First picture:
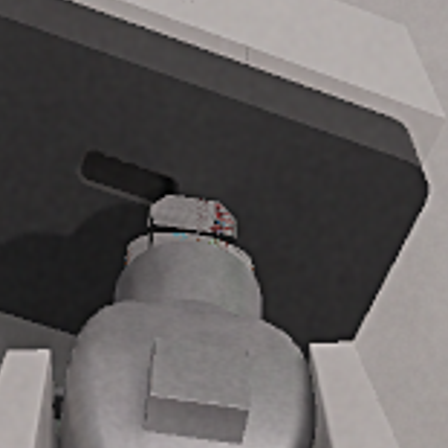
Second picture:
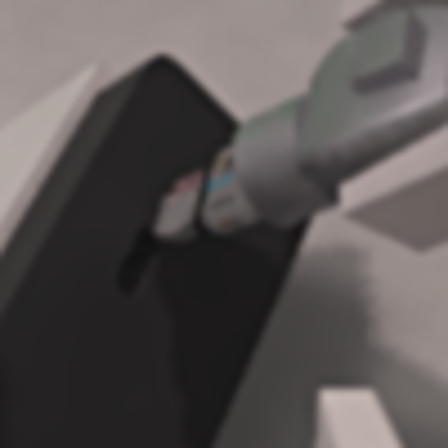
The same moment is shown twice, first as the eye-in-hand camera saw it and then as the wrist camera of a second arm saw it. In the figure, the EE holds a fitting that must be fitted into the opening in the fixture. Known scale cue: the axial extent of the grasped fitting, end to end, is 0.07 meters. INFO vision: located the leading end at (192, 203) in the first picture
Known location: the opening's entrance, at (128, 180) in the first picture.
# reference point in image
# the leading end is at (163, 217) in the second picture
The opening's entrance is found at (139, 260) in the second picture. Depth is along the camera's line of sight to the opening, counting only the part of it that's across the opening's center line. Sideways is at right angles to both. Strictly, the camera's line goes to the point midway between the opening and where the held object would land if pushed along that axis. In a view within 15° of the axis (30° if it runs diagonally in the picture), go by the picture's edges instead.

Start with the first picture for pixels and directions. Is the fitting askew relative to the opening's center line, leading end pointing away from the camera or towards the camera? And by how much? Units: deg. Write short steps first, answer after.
If it were straight, the fitting would be seen about 25° from end-on
It's seen about 28° from end-on
Its tail end leans 28 - 25 = 3° away from the camera, so its leading end points towards the camera
Answer: 3° towards

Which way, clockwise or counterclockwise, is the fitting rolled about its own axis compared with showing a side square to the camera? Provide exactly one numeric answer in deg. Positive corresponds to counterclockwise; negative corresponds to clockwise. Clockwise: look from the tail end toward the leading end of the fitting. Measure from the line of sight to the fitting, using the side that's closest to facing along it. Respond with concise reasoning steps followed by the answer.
Across its leading end, its midline runs from (165, 199) to (219, 207)
Square to the camera, that would run from (165, 202) to (219, 204)
So it's rolled about 7° clockwise
Answer: -7

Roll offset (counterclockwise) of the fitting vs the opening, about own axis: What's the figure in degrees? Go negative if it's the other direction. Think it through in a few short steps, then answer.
Across its leading end, its midline runs from (165, 199) to (219, 207)
Matched to the opening, that would run from (166, 195) to (217, 212)
So it's rolled about 11° counterclockwise
Answer: 11

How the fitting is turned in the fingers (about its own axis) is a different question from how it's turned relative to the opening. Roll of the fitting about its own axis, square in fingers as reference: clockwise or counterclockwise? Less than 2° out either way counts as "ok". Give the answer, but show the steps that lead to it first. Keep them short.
Across its leading end, its midline runs from (165, 199) to (219, 207)
Square in the fingers, that would run from (165, 204) to (219, 203)
So it's rolled about 10° clockwise
Answer: clockwise

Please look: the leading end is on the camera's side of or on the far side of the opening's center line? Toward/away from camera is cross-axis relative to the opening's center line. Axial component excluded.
far side

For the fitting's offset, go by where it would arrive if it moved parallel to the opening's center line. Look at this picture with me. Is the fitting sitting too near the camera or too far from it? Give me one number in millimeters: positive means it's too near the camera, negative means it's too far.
-2.7 mm

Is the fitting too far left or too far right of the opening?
right

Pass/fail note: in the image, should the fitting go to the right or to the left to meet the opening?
To the left

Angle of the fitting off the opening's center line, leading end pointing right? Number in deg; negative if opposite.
1
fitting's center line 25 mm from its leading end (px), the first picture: (188, 294)
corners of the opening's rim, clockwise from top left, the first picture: (87, 150), (179, 182), (168, 208), (77, 178)
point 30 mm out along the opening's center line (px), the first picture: (117, 277)
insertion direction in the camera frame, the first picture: [0.03, -0.57, 0.82]
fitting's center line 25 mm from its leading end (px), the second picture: (265, 173)
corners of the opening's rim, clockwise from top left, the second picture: (145, 223), (163, 240), (133, 298), (114, 281)
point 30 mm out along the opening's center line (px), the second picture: (257, 201)
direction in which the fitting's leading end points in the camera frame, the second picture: [-0.62, 0.18, 0.76]
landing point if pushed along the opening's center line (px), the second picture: (159, 220)
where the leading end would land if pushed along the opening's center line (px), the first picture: (192, 200)
